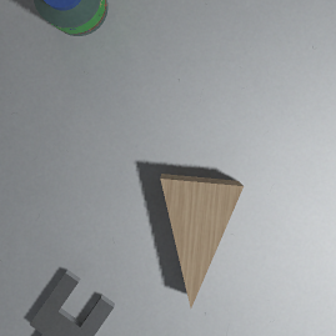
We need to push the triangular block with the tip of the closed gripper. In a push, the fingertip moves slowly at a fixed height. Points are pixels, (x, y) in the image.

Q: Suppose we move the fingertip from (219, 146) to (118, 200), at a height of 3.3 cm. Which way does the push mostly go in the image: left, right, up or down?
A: left

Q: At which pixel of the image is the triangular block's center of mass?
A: (197, 220)

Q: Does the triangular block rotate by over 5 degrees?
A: Yes
